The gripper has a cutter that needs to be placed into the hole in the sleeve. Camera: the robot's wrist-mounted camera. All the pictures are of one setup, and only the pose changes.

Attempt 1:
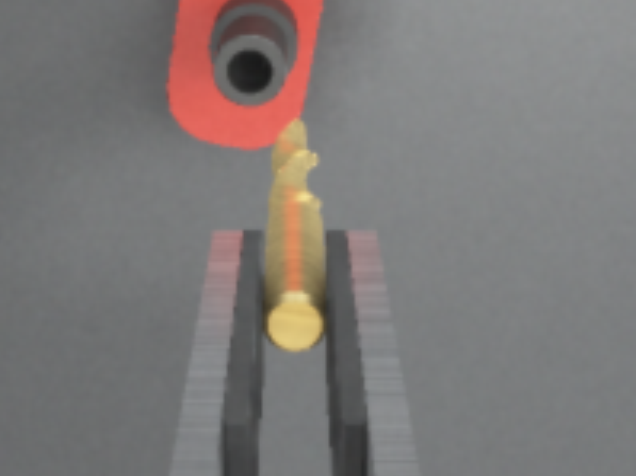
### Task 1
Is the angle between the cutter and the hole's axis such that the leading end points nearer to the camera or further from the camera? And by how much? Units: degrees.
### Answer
0°

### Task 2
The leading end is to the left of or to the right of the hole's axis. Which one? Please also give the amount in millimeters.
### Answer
right, 9 mm
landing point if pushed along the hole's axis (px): (294, 125)

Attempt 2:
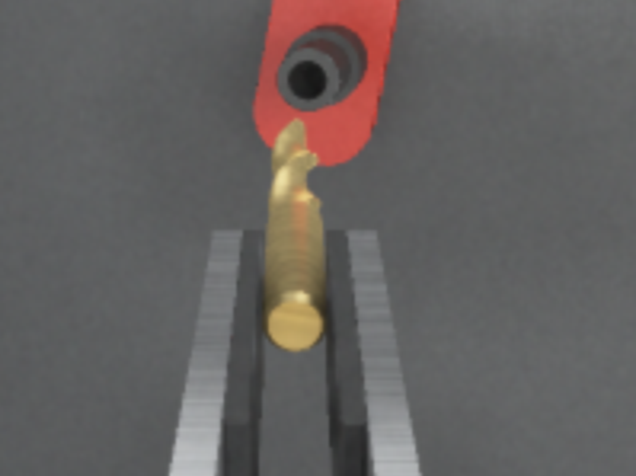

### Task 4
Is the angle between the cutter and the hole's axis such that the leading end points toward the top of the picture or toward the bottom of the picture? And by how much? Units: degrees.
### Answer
up, 7°

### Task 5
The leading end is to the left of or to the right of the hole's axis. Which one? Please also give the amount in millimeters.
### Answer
right, 5 mm
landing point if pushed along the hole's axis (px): (329, 103)

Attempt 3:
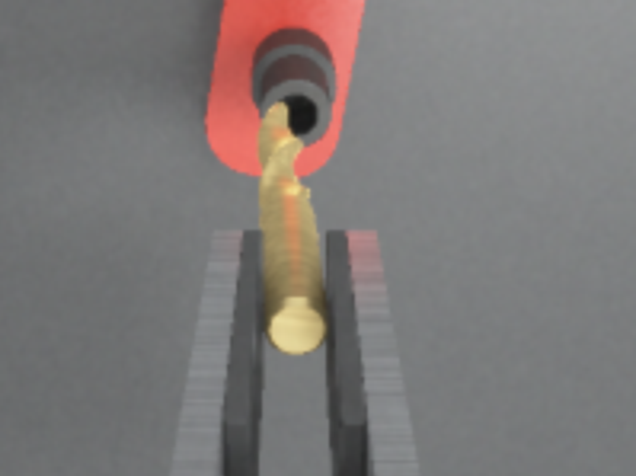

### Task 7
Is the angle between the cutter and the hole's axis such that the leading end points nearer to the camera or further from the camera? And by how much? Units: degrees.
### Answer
nearer, 2°

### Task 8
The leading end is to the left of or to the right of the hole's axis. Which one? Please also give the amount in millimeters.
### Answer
left, 3 mm
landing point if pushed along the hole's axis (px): (277, 102)

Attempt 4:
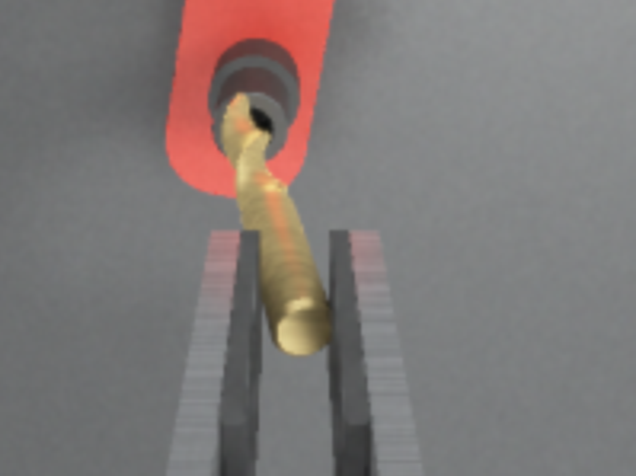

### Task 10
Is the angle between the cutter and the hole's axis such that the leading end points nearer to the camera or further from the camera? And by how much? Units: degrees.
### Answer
nearer, 4°

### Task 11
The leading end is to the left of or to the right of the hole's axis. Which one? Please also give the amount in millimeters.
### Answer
left, 2 mm
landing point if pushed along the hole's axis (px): (238, 113)

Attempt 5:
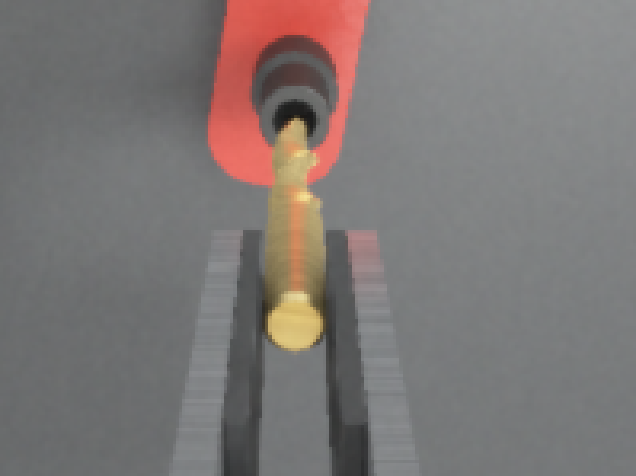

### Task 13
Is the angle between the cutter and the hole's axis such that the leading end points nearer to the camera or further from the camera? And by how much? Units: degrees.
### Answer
0°

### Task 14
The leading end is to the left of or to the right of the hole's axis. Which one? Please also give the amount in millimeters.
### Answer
0 mm
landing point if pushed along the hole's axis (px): (294, 121)

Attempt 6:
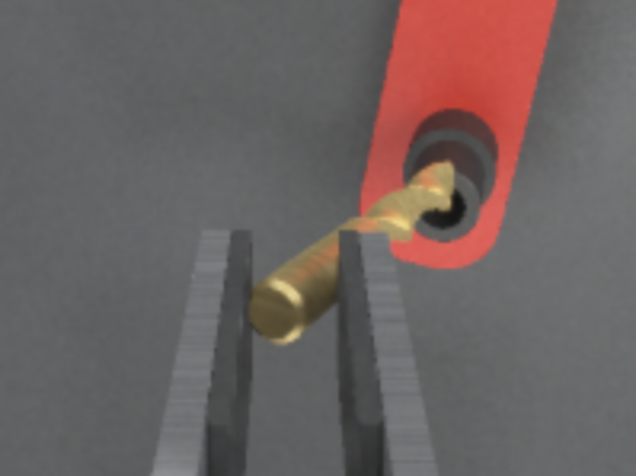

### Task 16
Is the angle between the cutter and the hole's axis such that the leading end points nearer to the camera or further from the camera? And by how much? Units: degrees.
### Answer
further, 2°
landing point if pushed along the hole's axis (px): (444, 181)
